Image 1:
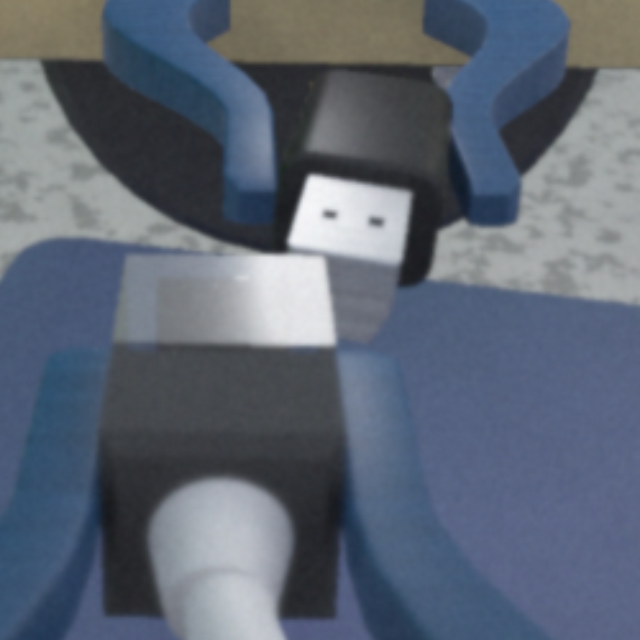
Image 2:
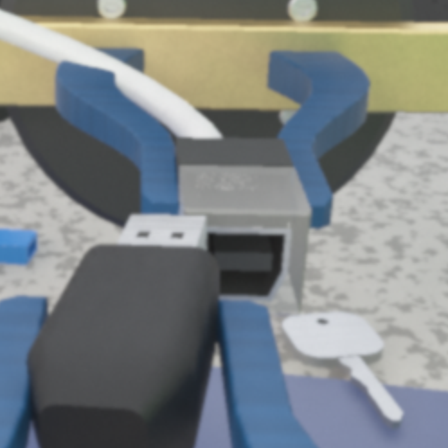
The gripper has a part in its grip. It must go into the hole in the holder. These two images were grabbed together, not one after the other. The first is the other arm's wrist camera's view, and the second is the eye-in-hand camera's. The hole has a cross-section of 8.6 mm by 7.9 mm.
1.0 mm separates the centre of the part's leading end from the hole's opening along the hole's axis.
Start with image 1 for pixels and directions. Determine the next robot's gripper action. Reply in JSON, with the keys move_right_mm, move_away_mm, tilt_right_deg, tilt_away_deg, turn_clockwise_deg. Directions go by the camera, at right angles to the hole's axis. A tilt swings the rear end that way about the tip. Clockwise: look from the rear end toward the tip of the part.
{"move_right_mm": -8.5, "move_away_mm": 1.9, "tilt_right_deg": -10, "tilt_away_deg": 2, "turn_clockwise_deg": 4}
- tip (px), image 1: (338, 297)
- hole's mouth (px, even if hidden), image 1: (223, 334)
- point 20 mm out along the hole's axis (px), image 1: (225, 222)
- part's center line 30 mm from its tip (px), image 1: (374, 137)
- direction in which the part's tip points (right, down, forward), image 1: [-0.18, 0.46, -0.87]
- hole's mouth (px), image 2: (243, 265)
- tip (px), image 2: (169, 245)
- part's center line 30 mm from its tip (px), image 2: (113, 393)
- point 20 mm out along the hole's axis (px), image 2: (264, 366)
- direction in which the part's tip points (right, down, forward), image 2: [0.20, -0.36, 0.91]
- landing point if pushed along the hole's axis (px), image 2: (169, 241)
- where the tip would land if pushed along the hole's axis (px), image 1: (339, 303)
